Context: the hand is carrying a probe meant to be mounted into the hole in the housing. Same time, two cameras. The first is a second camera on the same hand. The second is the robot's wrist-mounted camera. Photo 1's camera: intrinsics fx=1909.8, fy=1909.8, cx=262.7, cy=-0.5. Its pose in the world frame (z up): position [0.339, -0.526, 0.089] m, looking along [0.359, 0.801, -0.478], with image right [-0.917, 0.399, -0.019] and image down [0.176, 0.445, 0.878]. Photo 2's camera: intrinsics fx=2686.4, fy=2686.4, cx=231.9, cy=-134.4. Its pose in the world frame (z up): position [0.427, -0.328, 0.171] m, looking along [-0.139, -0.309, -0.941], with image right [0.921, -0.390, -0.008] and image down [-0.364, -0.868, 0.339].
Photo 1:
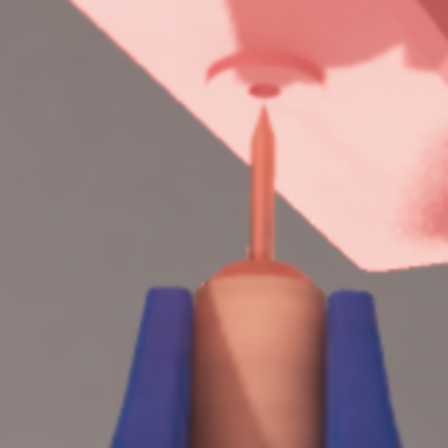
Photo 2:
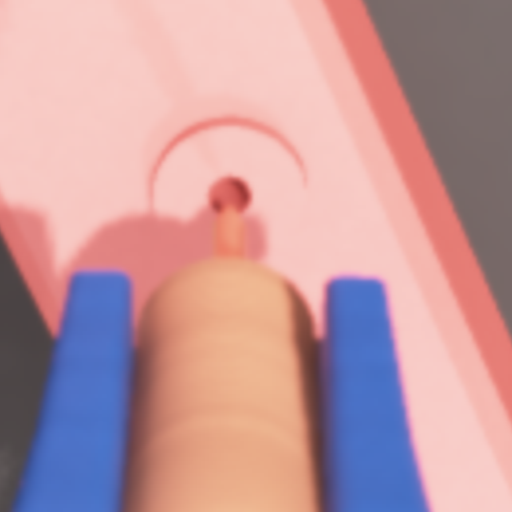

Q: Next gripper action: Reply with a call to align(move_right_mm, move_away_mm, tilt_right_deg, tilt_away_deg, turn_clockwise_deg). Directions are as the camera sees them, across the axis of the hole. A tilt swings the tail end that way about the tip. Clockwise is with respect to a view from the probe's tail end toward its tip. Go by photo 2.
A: align(0.0, 0.0, 0, 0, 0)

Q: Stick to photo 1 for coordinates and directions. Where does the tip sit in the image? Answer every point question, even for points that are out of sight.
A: x=264, y=105

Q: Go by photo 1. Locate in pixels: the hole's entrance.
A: x=264, y=91

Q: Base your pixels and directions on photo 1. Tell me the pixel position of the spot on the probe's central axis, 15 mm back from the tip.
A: x=260, y=281

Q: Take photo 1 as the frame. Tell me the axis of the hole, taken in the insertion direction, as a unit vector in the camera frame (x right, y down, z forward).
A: [0.02, -0.88, 0.48]

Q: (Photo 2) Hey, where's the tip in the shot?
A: x=229, y=205

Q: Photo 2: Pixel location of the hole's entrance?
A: x=229, y=196

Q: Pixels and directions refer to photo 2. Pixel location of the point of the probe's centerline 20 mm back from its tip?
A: x=226, y=372

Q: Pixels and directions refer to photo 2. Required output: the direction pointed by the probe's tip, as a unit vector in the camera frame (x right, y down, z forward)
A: [0.01, -0.34, 0.94]

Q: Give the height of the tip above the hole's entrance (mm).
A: 1.3

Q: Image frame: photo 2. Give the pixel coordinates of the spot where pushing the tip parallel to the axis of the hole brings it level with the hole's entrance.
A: x=229, y=196

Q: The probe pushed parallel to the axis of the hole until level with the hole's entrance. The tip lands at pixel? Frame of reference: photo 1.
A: x=264, y=91
